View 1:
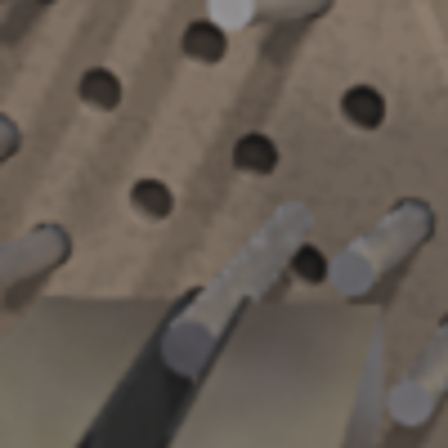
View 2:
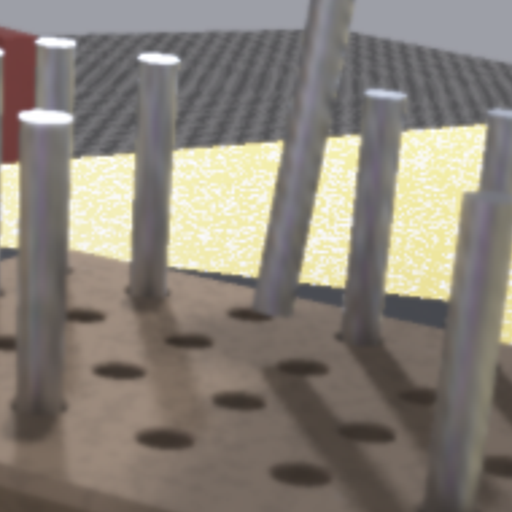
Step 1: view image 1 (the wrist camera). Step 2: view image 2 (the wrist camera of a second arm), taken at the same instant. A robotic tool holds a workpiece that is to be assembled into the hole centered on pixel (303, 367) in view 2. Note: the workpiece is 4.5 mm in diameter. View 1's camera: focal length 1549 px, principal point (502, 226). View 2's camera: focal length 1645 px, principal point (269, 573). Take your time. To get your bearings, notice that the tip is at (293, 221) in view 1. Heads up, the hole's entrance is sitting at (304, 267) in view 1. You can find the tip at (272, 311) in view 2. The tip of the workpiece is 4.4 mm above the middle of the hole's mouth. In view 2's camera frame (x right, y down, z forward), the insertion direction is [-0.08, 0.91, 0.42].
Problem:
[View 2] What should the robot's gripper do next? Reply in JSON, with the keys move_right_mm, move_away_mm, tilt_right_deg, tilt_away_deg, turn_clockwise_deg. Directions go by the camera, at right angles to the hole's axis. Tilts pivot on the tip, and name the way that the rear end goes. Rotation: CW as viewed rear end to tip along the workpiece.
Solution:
{"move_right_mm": 3.9, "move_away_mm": -4.9, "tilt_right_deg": -6, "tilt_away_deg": -5, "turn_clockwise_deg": 0}
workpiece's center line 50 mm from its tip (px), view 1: (198, 337)
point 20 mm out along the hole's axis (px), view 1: (249, 307)
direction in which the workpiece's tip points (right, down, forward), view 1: [0.02, -0.19, 0.98]
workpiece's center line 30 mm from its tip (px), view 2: (327, 24)
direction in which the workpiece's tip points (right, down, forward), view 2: [-0.19, 0.92, 0.33]
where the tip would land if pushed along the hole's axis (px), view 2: (269, 350)
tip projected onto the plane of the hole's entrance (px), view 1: (304, 214)
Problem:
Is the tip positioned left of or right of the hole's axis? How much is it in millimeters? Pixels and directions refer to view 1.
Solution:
right, 0.2 mm
